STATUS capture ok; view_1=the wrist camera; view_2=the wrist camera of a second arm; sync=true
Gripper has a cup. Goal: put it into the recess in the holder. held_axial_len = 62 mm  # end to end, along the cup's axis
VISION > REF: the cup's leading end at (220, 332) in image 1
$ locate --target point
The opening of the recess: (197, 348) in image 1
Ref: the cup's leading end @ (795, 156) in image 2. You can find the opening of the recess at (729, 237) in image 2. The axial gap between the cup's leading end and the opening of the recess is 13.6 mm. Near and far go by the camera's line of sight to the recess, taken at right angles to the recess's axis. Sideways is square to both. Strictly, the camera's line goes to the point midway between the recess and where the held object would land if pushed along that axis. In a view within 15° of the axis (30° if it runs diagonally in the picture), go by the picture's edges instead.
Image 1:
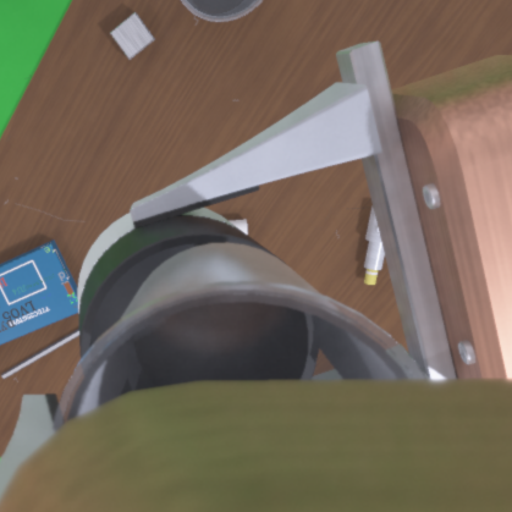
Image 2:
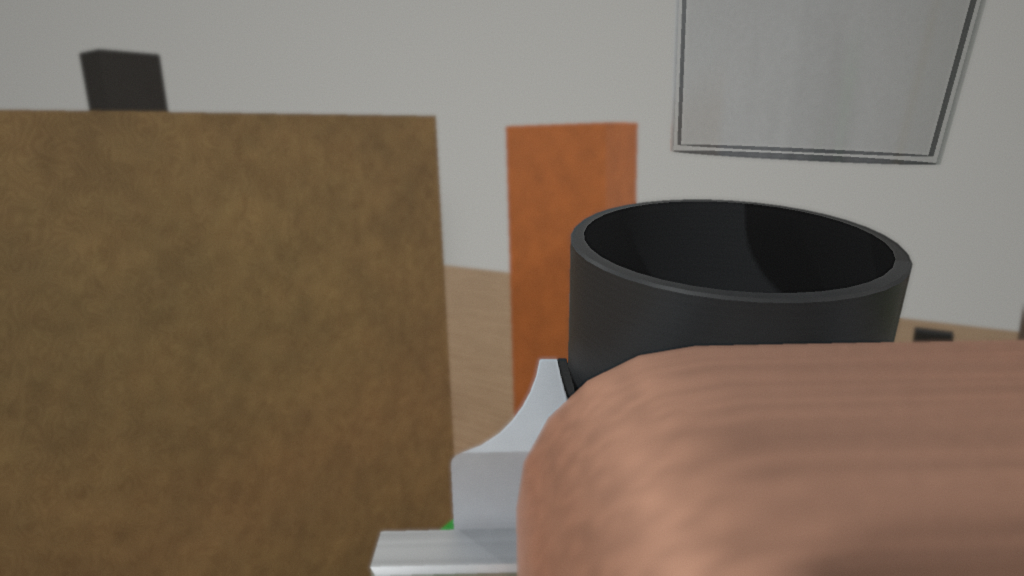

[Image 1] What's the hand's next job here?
Tilt the cup's back end 6.9° to the right and 4.7° away from the viewer, pivoting on its tip. Move the cup 6 mm to the left and 6 mm away from the viewer. Then guide it straight in.

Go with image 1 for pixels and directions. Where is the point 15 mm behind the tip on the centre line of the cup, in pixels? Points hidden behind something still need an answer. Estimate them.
(223, 355)

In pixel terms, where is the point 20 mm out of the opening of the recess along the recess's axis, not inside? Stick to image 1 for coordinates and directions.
(213, 380)

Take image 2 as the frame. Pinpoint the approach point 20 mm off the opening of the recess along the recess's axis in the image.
(744, 108)

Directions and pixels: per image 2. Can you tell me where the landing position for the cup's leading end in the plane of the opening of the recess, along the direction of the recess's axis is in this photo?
(781, 245)

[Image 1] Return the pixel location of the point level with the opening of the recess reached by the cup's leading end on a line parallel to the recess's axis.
(208, 314)

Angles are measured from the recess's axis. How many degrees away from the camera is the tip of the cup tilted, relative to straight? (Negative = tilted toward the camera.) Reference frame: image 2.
-8.4°

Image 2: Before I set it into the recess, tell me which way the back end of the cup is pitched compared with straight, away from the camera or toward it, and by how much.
Away from the camera by 8.4°
